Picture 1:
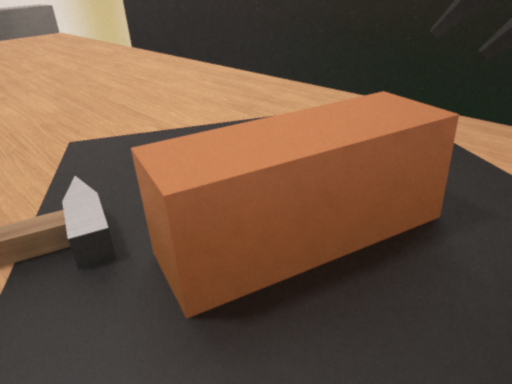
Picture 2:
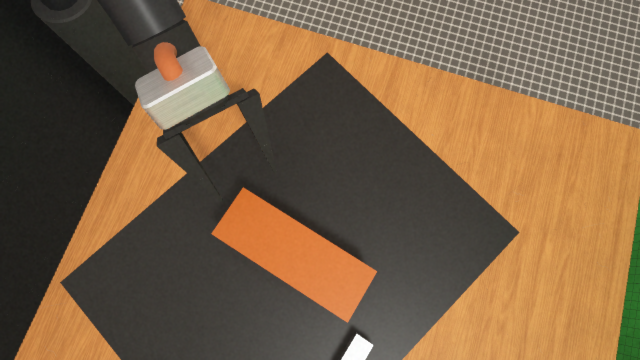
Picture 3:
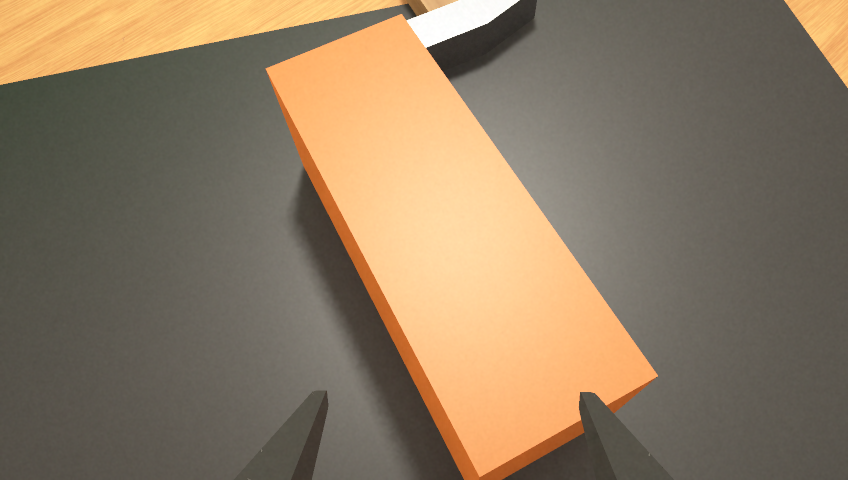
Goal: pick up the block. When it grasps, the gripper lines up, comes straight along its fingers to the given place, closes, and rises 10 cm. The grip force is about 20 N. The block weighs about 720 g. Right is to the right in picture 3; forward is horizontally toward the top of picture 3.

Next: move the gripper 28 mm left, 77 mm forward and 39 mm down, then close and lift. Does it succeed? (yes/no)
no

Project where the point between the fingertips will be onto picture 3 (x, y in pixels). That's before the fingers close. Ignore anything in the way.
[368, 203]

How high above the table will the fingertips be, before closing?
74 mm

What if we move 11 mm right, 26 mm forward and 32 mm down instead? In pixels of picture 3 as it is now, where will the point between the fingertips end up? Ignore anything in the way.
[485, 334]

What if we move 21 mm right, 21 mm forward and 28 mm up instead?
[548, 266]

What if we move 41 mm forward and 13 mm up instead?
[448, 223]
